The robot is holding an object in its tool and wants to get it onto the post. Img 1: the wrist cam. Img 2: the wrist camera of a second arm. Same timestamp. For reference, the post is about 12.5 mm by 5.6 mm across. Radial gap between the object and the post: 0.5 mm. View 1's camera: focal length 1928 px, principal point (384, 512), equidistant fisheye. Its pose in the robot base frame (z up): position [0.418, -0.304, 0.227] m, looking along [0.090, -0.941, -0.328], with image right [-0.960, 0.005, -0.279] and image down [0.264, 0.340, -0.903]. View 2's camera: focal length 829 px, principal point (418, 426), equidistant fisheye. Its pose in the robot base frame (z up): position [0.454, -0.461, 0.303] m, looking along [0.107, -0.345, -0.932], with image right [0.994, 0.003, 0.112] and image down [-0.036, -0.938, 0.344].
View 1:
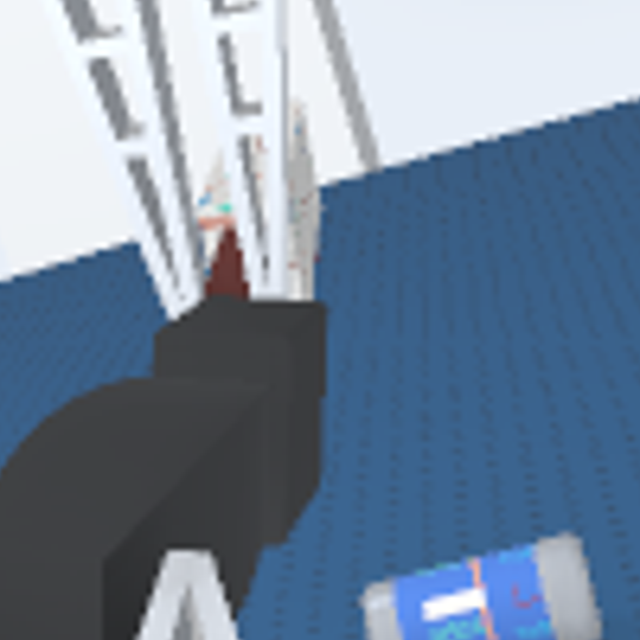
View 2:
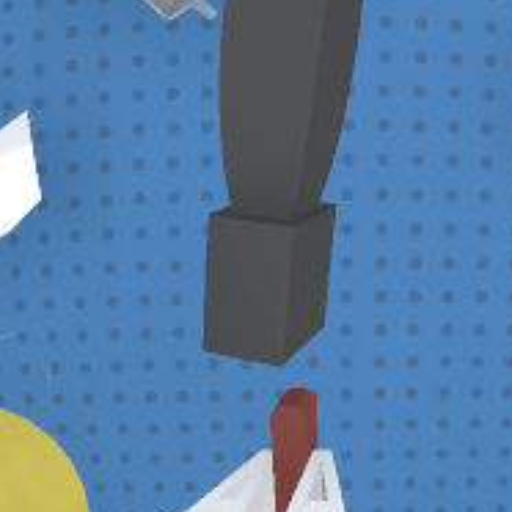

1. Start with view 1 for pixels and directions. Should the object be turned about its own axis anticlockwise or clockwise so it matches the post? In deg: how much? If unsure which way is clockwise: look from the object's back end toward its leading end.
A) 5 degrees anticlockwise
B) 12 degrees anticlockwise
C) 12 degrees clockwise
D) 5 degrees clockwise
B
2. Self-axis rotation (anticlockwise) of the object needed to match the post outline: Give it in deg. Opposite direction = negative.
12
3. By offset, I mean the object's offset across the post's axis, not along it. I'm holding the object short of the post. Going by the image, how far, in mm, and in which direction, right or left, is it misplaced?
3.6 mm, right
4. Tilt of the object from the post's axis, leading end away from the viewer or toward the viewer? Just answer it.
away
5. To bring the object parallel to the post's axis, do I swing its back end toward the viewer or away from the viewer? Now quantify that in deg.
away, 4 degrees
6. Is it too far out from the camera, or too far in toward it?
Too far in toward the camera, 1.5 mm.
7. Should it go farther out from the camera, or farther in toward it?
Farther out from the camera, 1.5 mm.
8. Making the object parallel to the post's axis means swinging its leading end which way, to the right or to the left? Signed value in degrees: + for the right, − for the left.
-10
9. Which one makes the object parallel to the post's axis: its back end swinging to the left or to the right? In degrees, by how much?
right, 10 degrees
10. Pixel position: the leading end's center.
(262, 393)
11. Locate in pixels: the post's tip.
(231, 373)
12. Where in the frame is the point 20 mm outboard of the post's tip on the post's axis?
(218, 434)
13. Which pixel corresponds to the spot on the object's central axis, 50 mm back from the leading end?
(136, 527)
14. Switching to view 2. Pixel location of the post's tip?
(293, 397)
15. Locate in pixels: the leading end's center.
(266, 338)
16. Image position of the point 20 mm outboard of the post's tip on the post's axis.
(288, 270)
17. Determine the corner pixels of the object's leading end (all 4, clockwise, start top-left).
(200, 351), (253, 313), (325, 326), (281, 368)
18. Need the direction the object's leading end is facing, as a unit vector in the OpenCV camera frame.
[-0.13, 0.89, 0.43]
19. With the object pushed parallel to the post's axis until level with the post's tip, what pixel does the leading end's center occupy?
(269, 397)
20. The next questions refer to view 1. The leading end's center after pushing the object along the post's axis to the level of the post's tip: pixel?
(266, 366)
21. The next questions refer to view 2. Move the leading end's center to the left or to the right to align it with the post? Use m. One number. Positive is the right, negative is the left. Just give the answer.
0.0038
